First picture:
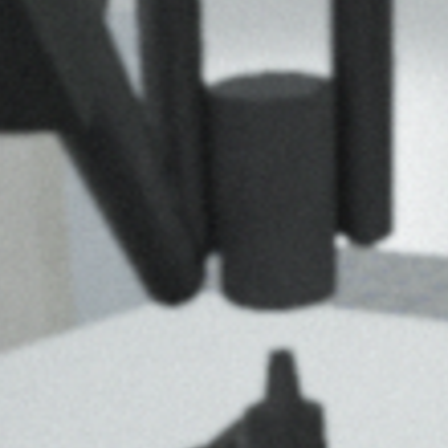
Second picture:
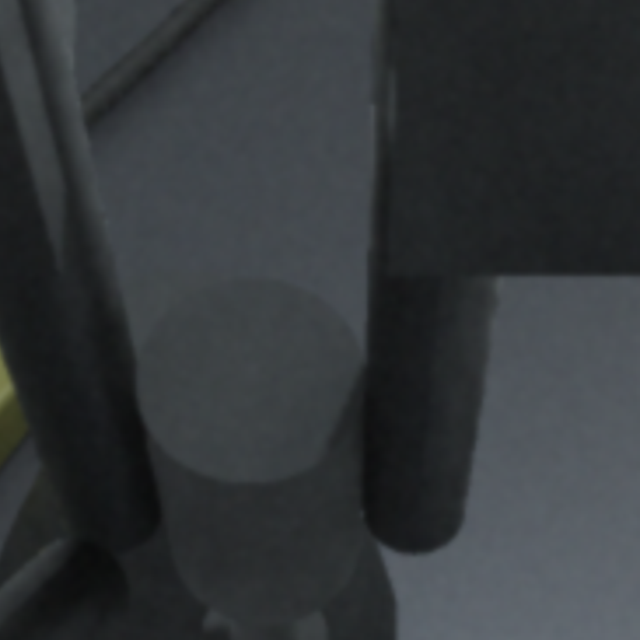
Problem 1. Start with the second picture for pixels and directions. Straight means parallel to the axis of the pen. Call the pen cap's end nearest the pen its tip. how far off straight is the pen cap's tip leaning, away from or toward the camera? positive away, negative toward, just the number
+10°
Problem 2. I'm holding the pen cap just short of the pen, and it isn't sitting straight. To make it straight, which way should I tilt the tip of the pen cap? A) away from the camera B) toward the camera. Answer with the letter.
B
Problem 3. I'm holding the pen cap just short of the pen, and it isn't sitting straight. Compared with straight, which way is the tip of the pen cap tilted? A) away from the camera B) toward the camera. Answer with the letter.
A
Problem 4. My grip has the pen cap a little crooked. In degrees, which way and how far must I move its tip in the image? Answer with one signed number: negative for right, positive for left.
2°
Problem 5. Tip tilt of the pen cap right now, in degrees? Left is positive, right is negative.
-2°
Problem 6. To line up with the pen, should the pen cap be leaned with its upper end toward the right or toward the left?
Its upper end should be leaned toward the right.
